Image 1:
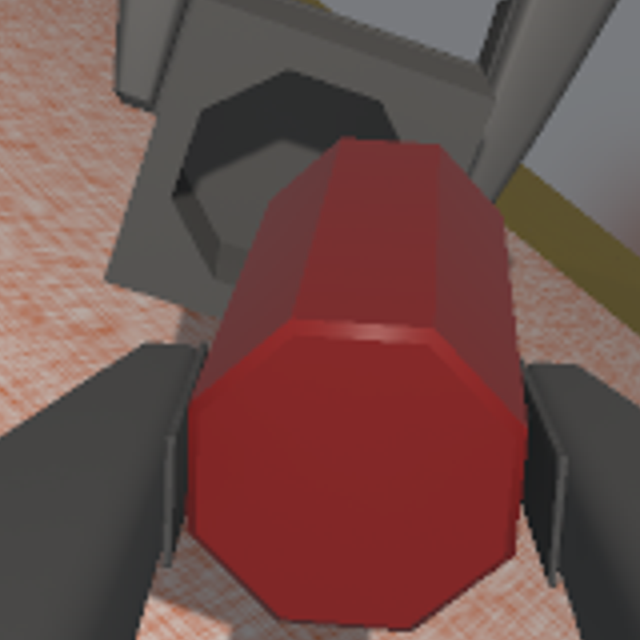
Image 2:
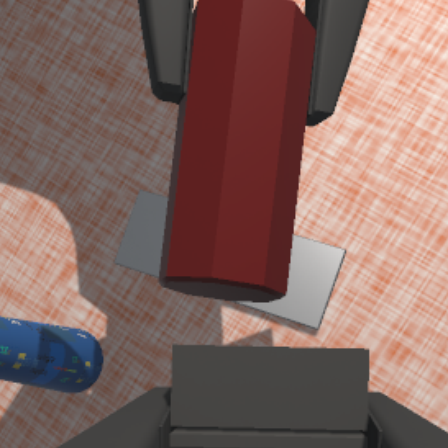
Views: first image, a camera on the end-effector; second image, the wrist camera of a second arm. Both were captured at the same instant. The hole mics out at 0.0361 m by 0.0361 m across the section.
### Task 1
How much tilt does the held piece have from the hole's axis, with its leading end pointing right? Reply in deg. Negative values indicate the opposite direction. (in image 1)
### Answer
5
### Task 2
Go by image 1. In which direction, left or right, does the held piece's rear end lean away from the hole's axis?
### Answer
Left
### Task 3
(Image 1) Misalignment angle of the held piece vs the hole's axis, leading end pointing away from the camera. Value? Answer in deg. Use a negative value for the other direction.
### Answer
2
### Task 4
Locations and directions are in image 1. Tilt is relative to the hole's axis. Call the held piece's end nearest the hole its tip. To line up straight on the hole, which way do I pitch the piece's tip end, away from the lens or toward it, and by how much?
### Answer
Toward the lens, 2°
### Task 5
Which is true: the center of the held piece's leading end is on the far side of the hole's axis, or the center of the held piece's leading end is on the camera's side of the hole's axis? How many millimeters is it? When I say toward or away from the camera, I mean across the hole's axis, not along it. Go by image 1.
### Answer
5.0 mm to the far side
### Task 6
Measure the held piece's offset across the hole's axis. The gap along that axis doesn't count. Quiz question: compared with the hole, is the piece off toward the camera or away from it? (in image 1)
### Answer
Away from it
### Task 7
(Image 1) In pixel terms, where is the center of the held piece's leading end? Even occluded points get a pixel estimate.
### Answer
(383, 251)
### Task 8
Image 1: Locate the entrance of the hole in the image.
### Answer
(296, 192)
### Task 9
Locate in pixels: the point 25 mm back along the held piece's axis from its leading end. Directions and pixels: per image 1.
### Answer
(376, 308)
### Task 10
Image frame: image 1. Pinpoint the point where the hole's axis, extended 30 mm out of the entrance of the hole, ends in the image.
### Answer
(294, 256)
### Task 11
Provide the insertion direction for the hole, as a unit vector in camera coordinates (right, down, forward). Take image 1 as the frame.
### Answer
[-0.02, -0.35, 0.94]
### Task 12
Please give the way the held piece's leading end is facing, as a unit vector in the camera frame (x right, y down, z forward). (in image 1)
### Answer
[0.07, -0.32, 0.94]
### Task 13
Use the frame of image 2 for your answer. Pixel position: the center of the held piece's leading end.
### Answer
(221, 292)
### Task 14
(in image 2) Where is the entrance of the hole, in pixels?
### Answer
(268, 351)
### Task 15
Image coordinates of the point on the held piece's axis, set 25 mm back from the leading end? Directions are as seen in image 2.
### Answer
(231, 205)
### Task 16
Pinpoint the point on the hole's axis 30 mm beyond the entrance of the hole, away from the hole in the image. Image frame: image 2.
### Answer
(270, 245)
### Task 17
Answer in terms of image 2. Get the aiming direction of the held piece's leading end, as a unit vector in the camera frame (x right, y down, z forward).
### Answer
[-0.11, 0.99, -0.02]
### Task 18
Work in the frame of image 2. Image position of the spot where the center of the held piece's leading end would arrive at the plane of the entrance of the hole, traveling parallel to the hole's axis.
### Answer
(219, 349)
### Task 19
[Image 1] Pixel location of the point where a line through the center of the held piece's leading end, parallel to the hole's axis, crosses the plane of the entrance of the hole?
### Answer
(378, 217)
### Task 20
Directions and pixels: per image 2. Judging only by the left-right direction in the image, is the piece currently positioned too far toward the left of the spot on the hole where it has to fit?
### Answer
Yes
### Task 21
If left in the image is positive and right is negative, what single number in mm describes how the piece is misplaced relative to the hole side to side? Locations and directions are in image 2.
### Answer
+13.6 mm
